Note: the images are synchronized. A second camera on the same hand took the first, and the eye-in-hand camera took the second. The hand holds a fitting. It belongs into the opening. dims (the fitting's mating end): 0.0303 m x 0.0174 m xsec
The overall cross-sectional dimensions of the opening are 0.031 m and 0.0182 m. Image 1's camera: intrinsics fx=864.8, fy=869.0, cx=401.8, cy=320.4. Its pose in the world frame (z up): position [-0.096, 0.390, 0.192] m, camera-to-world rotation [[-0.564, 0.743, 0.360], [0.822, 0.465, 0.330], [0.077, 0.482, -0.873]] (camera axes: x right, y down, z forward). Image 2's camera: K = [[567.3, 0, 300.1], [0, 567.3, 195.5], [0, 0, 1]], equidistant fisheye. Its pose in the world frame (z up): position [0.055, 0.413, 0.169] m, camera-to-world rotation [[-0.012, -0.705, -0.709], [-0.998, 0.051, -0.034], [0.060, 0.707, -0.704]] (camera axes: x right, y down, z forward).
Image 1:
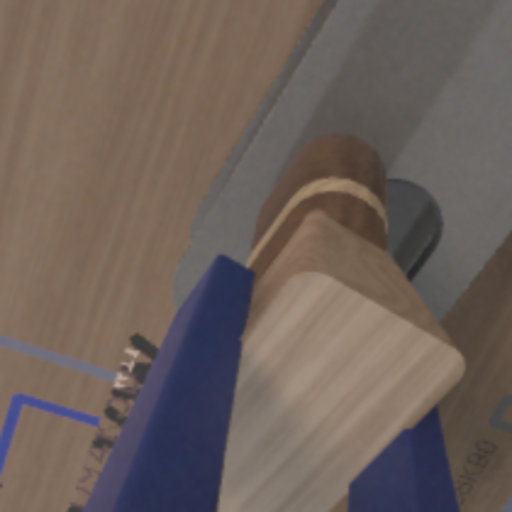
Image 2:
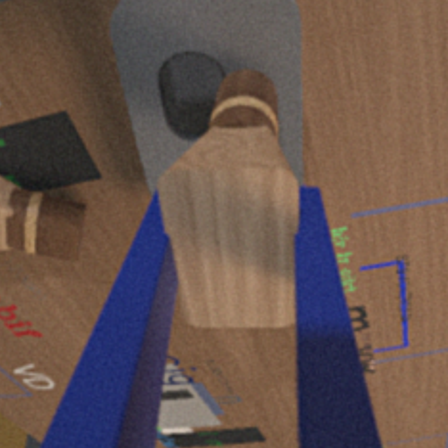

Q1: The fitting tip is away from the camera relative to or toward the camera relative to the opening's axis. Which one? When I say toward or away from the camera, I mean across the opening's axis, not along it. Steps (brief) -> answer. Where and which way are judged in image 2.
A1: Image 2: tip at x=248, y=113, opening at x=194, y=99
Image 1: tip at x=321, y=197, opening at x=375, y=251
Let g be the gap along the axis, d the offset away from image 2's camera, and s the offset to the right in image 2
s ≈ 16.3 mm
In image 2 it looks 1.8 mm out along the axis: 0.58 g + 0.81 d - 0.07 s = 1.8
In image 1 it looks -11.5 mm out along the axis: 0.41 g - 0.59 d - 0.69 s = -11.5
Solving: g = 2.3 mm, d = 2.0 mm
Final answer: Away
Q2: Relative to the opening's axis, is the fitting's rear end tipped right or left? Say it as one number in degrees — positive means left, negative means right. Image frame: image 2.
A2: 3
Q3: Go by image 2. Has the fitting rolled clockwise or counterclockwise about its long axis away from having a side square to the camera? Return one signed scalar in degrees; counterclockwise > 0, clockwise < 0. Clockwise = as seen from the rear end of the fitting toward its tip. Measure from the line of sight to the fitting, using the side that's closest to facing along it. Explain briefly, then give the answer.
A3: Across its tip, its midline runs from x=220, y=114 to x=276, y=113
Square to the camera, that would run from x=220, y=110 to x=276, y=116
So it's rolled about 8° counterclockwise
Final answer: 8
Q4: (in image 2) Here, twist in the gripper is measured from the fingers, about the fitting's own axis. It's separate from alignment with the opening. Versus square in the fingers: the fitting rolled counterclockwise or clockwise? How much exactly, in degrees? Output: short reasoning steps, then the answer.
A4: Across its tip, its midline runs from x=220, y=114 to x=276, y=113
Square in the fingers, that would run from x=220, y=114 to x=276, y=113
So it's rolled about 0°
Final answer: 0 deg
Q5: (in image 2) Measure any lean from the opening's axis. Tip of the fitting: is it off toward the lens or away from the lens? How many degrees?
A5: Away from the lens, 8°
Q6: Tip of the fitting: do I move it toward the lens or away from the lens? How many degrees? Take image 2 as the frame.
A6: Toward the lens, 8°
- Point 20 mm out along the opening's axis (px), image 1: x=380, y=297
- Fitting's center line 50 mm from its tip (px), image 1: x=303, y=364
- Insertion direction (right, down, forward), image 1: [-0.08, -0.48, 0.87]
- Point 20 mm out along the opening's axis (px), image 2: x=188, y=142
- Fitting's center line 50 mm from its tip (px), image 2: x=237, y=221
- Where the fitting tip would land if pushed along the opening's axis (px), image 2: x=248, y=109
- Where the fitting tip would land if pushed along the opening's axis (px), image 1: x=321, y=193
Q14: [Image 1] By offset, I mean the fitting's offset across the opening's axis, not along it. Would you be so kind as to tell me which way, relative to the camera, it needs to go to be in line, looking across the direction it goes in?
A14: Away from the camera
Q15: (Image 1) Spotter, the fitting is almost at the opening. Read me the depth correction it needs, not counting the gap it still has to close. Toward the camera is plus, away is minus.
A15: -13.0 mm
